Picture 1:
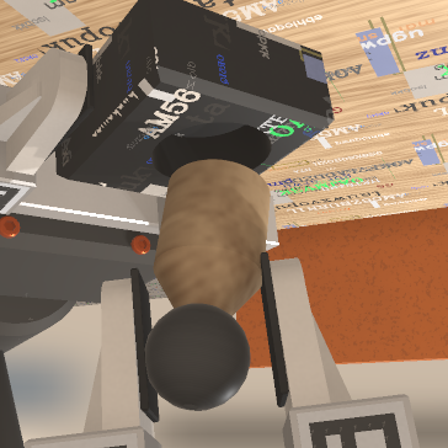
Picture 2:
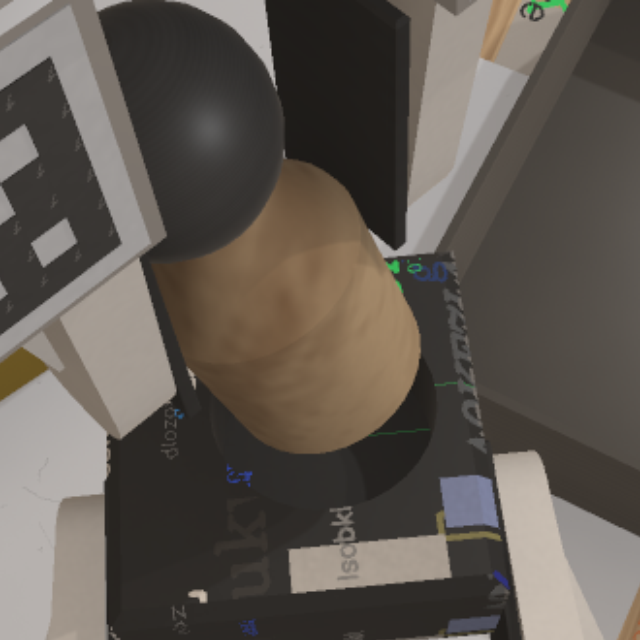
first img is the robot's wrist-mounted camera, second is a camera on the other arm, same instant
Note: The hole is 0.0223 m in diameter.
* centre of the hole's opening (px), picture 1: (211, 154)
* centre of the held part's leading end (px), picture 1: (219, 190)
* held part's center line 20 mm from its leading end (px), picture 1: (206, 286)
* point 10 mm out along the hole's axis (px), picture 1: (217, 203)
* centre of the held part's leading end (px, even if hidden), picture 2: (323, 363)
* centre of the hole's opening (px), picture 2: (323, 403)
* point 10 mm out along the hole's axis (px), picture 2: (318, 353)
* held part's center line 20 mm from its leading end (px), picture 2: (235, 241)
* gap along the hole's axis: 7.4 mm
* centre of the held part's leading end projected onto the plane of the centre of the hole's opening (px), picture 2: (327, 400)
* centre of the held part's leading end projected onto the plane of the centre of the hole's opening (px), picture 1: (214, 154)

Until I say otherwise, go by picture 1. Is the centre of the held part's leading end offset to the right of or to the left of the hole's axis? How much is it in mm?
right, 0.5 mm

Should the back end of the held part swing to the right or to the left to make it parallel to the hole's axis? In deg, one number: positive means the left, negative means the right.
-12

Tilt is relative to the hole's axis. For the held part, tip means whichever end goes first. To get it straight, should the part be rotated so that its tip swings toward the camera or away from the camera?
Toward the camera

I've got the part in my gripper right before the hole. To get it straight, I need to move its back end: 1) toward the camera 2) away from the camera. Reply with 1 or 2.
2
